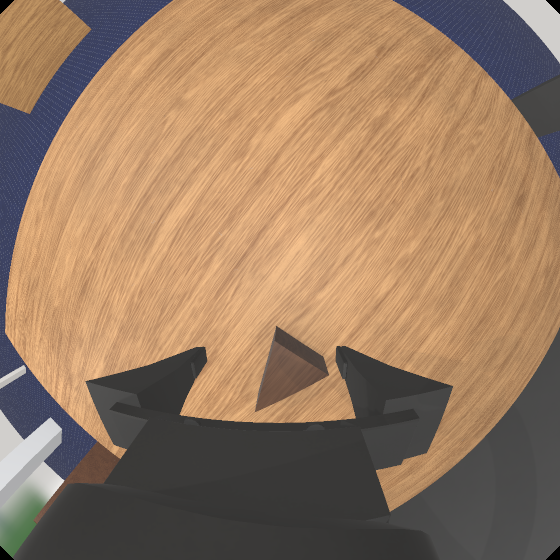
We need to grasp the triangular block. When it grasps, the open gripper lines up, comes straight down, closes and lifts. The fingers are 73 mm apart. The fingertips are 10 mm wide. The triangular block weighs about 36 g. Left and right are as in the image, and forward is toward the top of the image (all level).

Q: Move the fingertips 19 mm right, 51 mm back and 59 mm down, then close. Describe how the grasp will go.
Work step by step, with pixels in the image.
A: Open fingertips: (254, 376) and (339, 374)
Their height above the table: 20 mm
Way in: clear.
The fingers overlap it by 13 mm from their tips.
Width at the pads: 41 mm
Once gripped, the pads press on it about 20° from head-on.
Weight: about 36 g
Center of mass: (285, 368), 7 mm horizontally from the middle of where it's gripped
The pads can hold that.
Answer: It's held firmly, and lifts cleanly.

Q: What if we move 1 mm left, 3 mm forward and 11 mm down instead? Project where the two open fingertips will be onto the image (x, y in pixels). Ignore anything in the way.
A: (210, 341) and (331, 340)

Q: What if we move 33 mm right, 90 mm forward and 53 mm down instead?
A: (269, 202) and (368, 203)

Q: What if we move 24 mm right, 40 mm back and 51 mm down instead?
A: (259, 371) and (348, 368)
